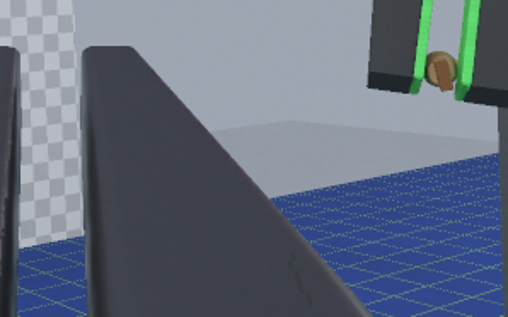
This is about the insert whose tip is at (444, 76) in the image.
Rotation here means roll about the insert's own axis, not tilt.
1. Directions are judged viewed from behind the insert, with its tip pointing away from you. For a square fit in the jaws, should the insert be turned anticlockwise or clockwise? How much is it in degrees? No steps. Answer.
Anticlockwise, 19°
